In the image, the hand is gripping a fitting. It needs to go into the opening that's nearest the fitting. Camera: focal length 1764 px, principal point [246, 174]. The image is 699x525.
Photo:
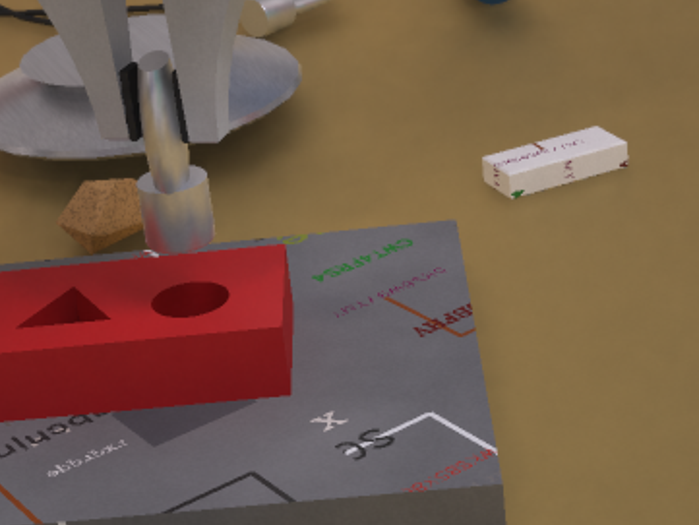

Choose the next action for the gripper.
It's lined up and straight, so slide it straight in.
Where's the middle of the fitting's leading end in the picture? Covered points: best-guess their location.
[181, 239]
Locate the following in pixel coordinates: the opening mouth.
[190, 299]
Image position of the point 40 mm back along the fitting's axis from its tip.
[154, 66]
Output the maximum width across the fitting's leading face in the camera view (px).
67 px
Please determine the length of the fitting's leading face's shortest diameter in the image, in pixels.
27 px
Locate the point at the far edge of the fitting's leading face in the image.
[179, 226]
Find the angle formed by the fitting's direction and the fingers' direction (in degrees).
0.0°
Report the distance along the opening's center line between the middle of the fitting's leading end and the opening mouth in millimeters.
14.5 mm
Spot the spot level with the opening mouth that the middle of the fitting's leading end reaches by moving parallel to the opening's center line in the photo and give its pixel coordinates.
[190, 299]
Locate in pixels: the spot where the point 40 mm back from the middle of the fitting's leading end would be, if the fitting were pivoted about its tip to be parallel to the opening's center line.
[154, 66]
